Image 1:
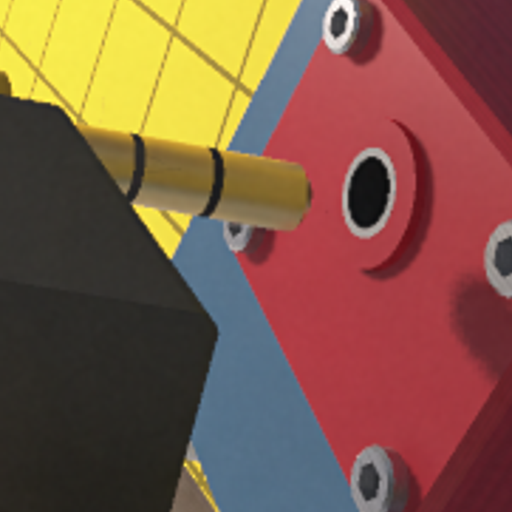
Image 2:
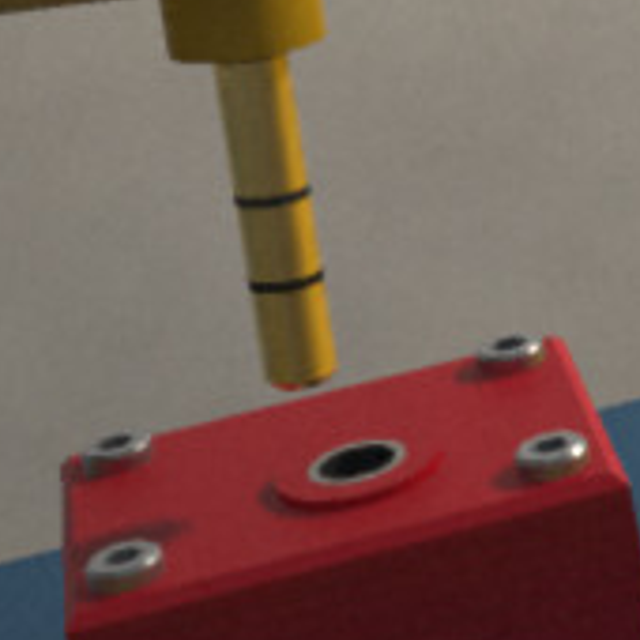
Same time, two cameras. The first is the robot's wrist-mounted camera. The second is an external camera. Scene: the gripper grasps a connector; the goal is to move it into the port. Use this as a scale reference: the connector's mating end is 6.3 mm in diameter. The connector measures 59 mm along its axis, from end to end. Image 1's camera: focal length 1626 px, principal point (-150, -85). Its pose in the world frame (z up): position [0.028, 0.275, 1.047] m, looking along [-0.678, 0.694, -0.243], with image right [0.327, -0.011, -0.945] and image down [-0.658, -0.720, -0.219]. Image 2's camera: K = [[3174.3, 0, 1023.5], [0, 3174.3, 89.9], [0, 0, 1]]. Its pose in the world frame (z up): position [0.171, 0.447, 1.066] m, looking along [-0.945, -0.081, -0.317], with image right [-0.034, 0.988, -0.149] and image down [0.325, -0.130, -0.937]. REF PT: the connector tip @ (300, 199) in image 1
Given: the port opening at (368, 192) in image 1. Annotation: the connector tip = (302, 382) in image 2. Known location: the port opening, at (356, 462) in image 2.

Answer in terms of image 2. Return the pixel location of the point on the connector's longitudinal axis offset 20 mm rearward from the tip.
(266, 159)
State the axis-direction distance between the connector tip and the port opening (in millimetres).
8.3
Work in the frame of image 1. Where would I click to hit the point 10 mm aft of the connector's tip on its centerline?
(199, 180)
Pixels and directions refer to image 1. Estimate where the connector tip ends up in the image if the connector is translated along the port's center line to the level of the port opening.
(378, 214)
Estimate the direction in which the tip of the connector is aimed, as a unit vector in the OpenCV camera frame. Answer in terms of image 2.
[0.10, 0.97, 0.23]
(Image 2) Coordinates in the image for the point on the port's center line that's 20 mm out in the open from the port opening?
(306, 251)
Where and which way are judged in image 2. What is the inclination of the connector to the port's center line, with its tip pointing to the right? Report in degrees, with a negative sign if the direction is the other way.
-4
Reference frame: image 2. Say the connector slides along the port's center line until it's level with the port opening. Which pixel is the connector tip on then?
(323, 468)
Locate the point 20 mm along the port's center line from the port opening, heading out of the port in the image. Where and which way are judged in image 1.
(180, 153)
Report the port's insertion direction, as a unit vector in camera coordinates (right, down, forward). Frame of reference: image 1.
[0.94, 0.22, 0.24]
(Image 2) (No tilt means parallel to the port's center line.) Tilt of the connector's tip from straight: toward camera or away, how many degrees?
Toward, 4°
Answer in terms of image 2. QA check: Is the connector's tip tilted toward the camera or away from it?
The tip is tilted 4° toward the camera.
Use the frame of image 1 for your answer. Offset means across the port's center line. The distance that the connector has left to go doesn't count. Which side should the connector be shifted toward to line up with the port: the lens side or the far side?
the far side
